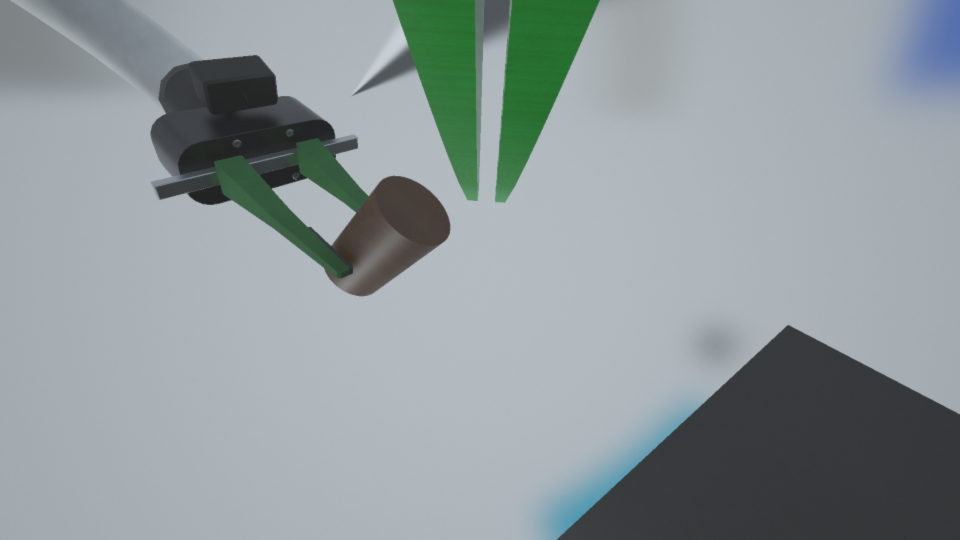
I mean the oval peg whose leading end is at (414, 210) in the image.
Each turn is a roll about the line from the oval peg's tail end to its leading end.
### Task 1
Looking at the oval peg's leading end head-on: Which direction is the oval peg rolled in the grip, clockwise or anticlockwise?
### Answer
Anticlockwise
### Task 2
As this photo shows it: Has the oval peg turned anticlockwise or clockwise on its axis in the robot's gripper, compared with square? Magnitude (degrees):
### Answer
Anticlockwise, 26°
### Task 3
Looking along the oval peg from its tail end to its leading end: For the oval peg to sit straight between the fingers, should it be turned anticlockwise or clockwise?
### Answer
Anticlockwise
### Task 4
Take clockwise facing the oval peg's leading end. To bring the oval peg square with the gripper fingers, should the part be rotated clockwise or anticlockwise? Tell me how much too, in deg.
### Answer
Clockwise, 26°
